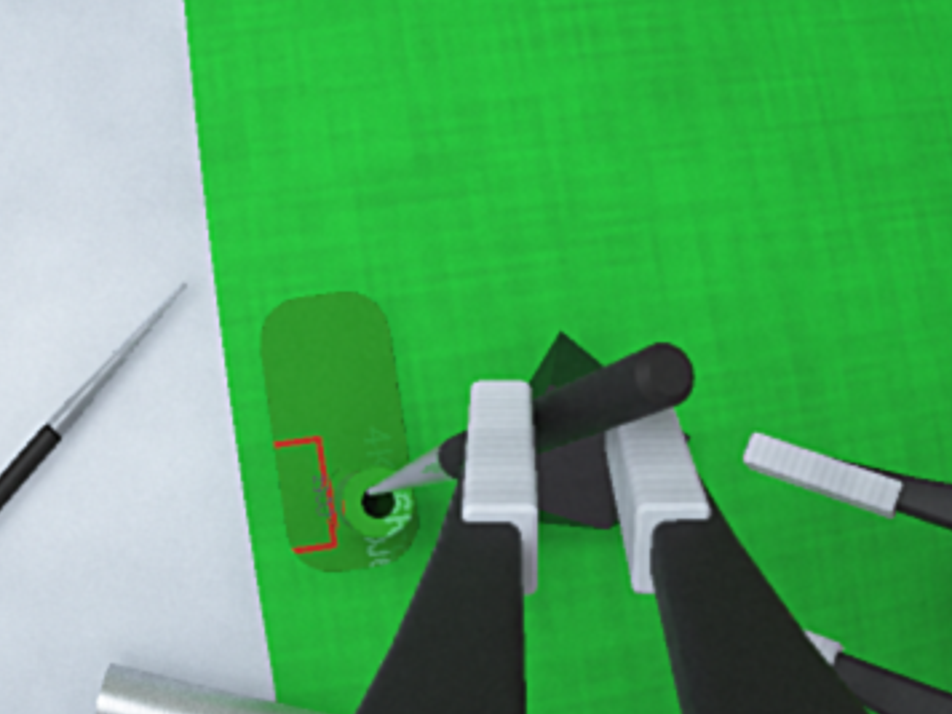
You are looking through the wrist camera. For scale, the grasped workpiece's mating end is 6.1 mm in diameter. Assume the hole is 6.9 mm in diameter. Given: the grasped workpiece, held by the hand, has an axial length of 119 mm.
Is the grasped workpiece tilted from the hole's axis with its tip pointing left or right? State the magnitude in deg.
Left, 10°

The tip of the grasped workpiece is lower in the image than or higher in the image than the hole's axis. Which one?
Higher

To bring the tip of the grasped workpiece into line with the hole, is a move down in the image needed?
Yes

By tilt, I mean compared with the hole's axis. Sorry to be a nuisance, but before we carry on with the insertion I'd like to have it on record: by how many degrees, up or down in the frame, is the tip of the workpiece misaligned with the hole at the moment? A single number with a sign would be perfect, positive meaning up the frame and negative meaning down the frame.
-5°
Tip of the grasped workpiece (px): (370, 491)
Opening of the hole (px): (378, 502)
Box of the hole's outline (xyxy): [361, 485, 395, 519]
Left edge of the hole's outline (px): (361, 501)

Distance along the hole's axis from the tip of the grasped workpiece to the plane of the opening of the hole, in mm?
Hard to tell from nearly end-on: about 8 to 34 mm. A look from the side would help.
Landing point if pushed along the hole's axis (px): (363, 491)
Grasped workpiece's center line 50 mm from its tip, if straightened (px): (393, 491)
